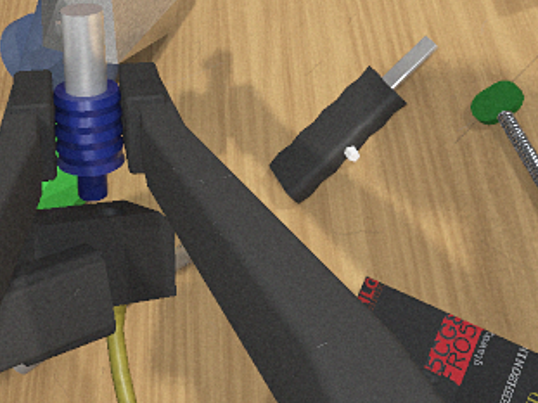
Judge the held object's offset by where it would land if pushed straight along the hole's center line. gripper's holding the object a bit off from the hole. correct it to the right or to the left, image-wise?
to the right

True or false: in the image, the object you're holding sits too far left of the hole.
True

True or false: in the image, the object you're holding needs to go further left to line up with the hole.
False

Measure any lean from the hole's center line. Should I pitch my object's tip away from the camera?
No.

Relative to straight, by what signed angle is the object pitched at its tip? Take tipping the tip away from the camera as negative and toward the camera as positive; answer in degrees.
-19°

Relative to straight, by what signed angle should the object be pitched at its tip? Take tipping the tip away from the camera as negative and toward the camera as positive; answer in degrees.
+19°

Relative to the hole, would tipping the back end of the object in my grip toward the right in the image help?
Yes

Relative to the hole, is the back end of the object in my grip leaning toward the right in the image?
No
